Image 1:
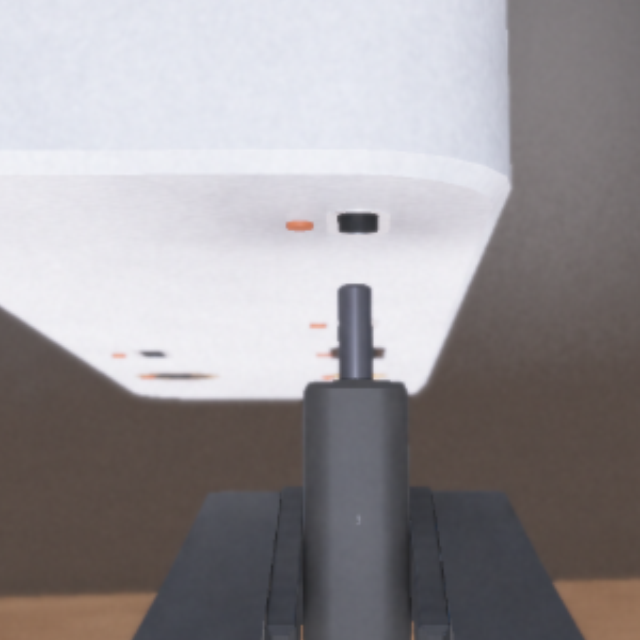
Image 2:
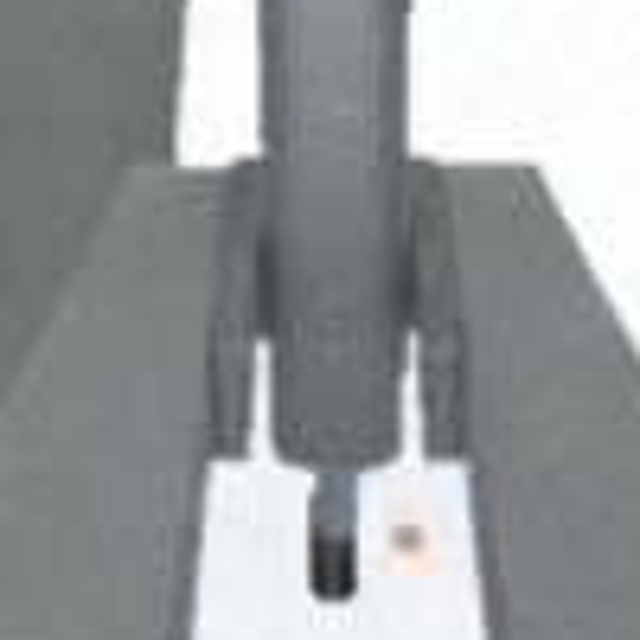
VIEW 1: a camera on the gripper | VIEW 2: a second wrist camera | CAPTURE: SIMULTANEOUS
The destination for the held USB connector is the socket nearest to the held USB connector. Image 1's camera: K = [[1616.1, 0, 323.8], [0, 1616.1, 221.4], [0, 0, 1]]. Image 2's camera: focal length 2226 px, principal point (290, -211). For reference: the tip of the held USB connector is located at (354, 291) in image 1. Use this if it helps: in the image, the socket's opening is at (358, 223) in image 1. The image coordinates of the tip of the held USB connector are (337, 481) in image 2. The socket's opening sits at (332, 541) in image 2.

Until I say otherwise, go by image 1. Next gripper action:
It's lined up and straight, so slide it straight in.

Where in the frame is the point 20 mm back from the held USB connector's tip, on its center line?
(357, 570)

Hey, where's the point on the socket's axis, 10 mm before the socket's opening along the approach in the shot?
(358, 357)

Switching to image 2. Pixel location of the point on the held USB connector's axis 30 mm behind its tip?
(334, 70)

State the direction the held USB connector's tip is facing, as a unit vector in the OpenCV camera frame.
[0.02, 0.84, 0.54]

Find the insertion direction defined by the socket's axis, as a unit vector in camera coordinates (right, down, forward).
[0.01, 0.84, 0.54]

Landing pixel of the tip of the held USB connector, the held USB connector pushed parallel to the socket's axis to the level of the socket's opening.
(337, 541)

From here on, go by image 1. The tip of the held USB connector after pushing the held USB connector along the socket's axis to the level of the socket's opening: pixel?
(354, 223)
